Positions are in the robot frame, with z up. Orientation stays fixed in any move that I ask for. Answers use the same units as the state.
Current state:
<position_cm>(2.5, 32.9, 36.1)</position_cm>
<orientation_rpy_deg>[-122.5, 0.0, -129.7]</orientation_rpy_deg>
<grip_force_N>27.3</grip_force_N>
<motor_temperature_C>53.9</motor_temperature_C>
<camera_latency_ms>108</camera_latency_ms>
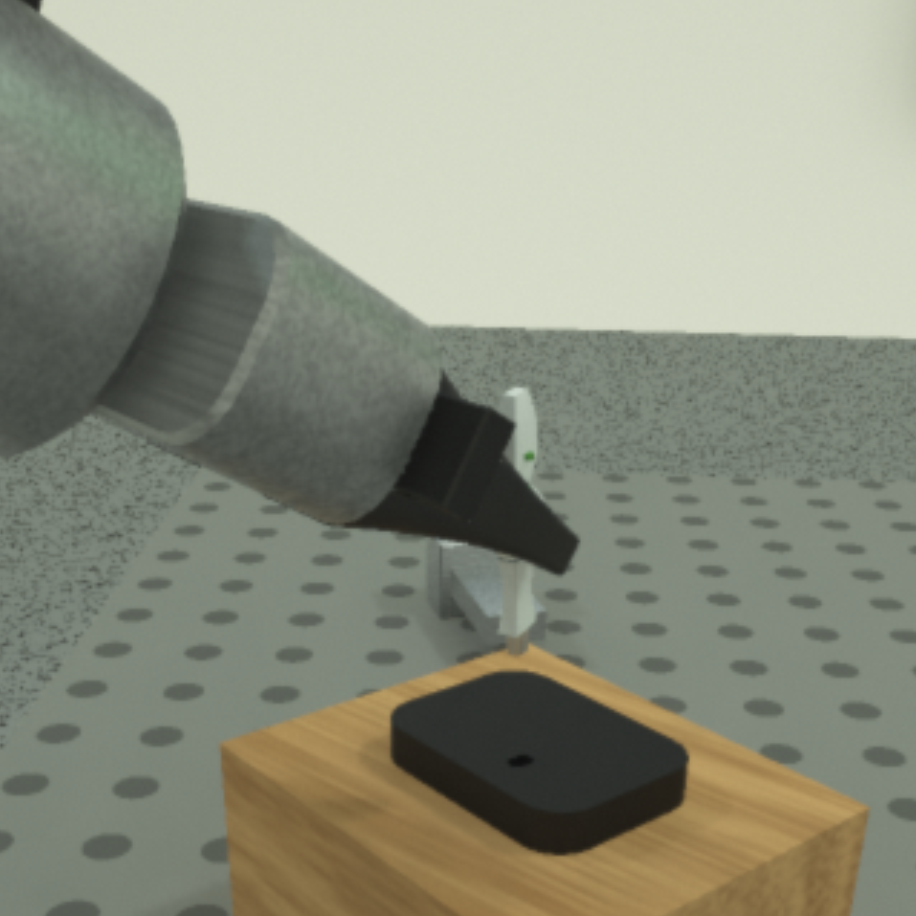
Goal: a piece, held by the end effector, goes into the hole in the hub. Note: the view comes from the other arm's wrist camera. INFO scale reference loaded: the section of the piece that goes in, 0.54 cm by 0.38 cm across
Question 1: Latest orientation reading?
[-122.5, 0.0, -129.7]

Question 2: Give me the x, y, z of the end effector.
(2.5, 32.9, 36.1)
